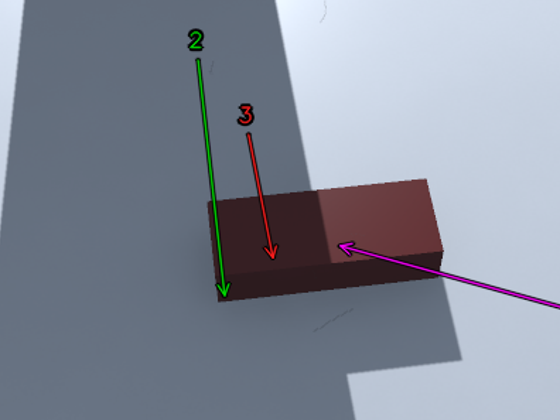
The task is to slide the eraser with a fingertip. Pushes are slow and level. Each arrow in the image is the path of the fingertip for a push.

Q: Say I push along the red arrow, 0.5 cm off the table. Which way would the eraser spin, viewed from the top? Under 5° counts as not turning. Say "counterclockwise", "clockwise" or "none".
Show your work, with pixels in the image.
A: The push goes from (248, 134) to (272, 257).
In the image, it goes mostly down.
The center of mass is at (323, 239).
The push's line passes left of the center of mass.
Pushing down, left of the center of mass, turns it counterclockwise.
Answer: counterclockwise
